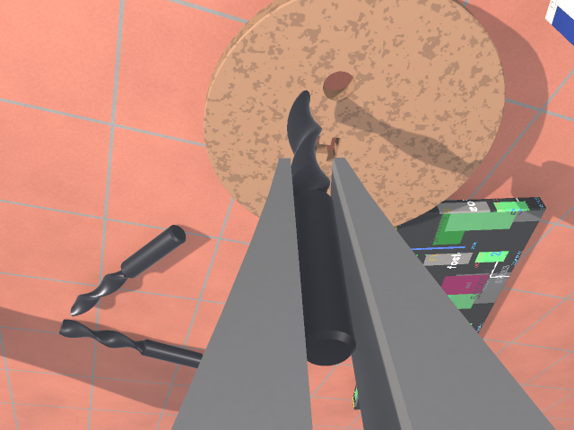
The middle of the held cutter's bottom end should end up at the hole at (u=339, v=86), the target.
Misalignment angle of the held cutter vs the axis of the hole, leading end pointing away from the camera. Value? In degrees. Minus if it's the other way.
4.6
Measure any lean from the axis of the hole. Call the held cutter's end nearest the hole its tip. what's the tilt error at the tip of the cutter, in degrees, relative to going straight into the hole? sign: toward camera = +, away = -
-4.6°
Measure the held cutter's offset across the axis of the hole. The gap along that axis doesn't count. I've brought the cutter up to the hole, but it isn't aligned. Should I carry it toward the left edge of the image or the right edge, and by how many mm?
The right edge, 10.5 mm
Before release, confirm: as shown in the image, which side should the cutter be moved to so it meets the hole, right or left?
Right
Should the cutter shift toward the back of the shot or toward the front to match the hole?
Toward the back
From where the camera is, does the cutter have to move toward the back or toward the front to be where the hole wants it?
back
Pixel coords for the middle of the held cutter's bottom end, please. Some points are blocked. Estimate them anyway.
(301, 104)
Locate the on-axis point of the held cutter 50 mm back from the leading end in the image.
(315, 238)
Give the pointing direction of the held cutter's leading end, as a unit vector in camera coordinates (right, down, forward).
[-0.03, -0.66, 0.75]
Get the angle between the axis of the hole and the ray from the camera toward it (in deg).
31.1 degrees
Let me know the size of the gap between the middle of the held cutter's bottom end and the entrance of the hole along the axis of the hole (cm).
0.85 cm
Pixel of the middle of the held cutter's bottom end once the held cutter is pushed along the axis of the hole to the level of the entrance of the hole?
(299, 87)
